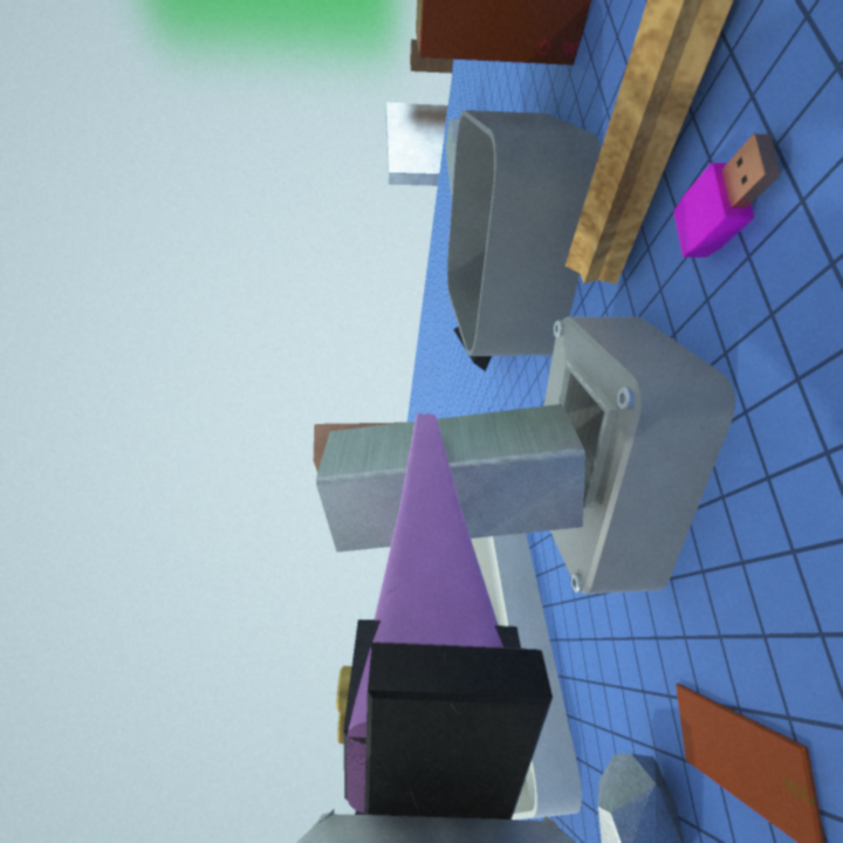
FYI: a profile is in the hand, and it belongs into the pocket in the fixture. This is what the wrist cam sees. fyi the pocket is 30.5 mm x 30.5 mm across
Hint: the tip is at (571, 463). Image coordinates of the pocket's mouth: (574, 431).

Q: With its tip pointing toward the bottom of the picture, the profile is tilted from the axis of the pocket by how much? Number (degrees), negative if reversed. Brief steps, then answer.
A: Tip at (571, 463)
50 mm back along its center line: (418, 480)
If it were straight, that would be at (417, 467)
The difference has a component of 14.3 px toward the bottom of the picture
At about 3.12 px/mm, that's 14.3 / 3.12 = 4.6 mm
Its tail end leans asin(4.6 / 50) = 5° that way, so its tip points toward the top of the picture
So: -5
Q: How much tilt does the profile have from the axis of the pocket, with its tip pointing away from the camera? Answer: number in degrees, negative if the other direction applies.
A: -10
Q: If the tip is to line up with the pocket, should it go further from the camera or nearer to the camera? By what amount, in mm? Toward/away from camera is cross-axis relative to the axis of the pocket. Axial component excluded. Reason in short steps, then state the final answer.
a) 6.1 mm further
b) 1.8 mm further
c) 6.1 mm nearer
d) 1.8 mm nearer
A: Tip at (571, 463), pocket at (574, 431)
Gap along the axis ≈ 4.0 mm
Pushed straight in, it lands at (582, 463)
Its miss has a component of 7.5 px nearer to the camera
Scale that way ≈ 1.22 px/mm
Offset = 7.5 / 1.22 = 6.1 mm
So: a
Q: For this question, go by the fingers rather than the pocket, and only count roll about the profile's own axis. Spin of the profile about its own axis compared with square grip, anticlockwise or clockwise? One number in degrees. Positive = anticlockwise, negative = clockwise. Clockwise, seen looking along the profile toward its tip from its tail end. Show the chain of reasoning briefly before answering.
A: Across its tip, its midline runs from (570, 500) to (571, 424)
Square in the fingers, that would run from (570, 500) to (571, 424)
So it's rolled about 0°
So: 0
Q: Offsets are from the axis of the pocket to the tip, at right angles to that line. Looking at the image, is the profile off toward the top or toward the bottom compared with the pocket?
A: It's off toward the bottom of the image.
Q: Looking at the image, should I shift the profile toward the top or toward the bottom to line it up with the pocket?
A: Shift it toward the top of the image.
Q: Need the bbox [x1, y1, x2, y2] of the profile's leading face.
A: [560, 401, 585, 530]
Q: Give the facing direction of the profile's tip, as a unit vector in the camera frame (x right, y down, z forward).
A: [0.99, -0.12, -0.07]
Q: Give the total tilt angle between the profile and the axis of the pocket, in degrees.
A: 11
